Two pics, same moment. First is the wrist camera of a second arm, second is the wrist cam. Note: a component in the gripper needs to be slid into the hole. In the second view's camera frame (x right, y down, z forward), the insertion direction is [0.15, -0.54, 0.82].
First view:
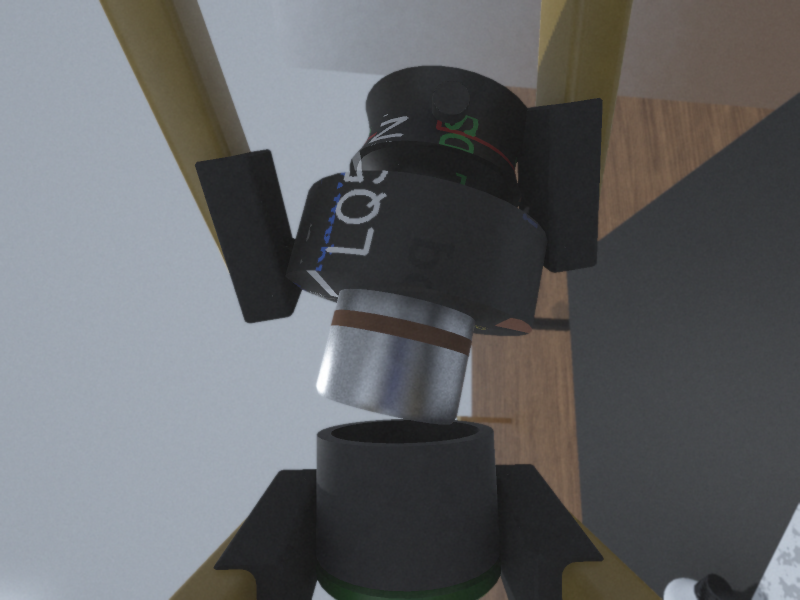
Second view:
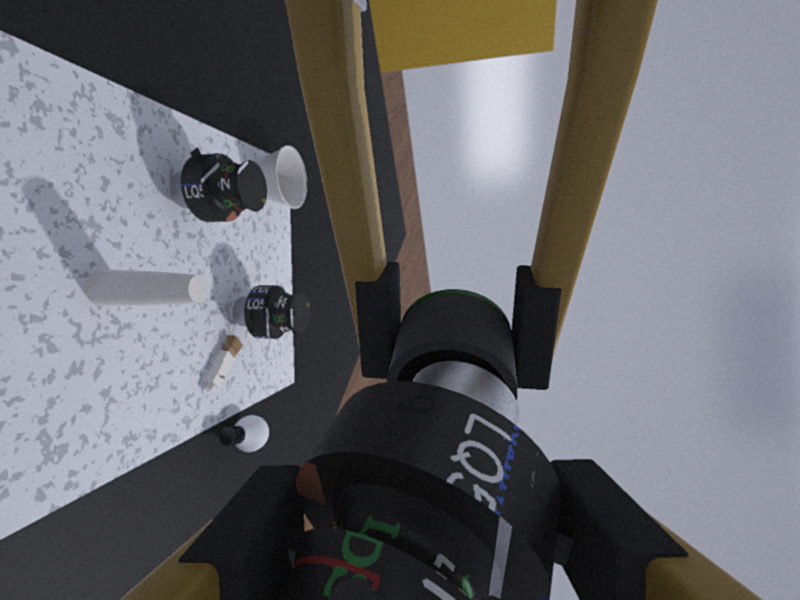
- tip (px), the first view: [384, 407]
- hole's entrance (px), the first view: [405, 429]
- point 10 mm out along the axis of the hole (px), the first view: [403, 382]
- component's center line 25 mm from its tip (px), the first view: [409, 294]
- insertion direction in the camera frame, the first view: [0.02, 0.99, -0.15]
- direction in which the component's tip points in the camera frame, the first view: [-0.22, 0.96, -0.16]
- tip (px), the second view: [464, 402]
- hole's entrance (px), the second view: [450, 392]
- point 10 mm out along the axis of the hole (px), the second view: [448, 419]
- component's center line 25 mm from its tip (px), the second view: [434, 479]
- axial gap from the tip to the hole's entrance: 5.0 mm
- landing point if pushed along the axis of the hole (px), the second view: [465, 389]
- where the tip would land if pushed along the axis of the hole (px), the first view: [385, 431]

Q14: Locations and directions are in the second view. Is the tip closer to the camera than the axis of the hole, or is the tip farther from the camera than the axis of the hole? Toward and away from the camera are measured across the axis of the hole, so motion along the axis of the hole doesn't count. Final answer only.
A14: closer

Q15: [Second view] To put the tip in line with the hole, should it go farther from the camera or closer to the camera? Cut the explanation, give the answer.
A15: farther

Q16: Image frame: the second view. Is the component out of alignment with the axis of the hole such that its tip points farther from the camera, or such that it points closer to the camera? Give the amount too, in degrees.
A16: 1° closer

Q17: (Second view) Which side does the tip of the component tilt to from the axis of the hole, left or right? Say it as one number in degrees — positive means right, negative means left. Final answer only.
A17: 14

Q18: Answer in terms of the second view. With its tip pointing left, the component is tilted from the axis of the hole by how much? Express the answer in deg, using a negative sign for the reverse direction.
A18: -14
